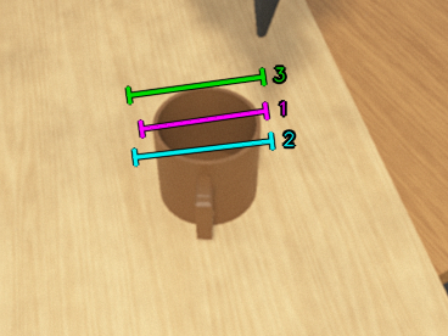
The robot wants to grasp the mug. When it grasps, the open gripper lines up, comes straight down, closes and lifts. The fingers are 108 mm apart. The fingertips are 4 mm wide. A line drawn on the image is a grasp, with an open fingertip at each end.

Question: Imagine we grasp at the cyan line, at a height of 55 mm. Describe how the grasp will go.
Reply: It's held firmly, and lifts cleanly.
